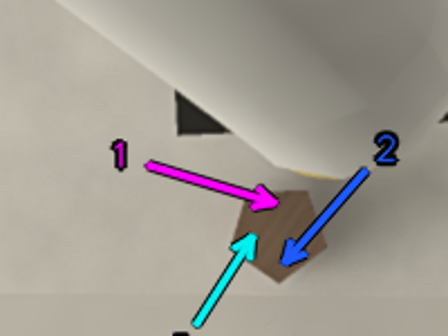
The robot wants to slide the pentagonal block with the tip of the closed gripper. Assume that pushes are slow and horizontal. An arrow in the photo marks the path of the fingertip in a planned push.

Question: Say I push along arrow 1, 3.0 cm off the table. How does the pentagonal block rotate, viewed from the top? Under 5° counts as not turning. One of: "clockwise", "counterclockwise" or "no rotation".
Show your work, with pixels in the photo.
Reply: The push goes from [149, 165] to [273, 202].
In the photo, it goes mostly right.
The center of mass is at [279, 232].
The push's line passes above the center of mass.
Pushing right, above the center of mass, turns it clockwise.
Answer: clockwise
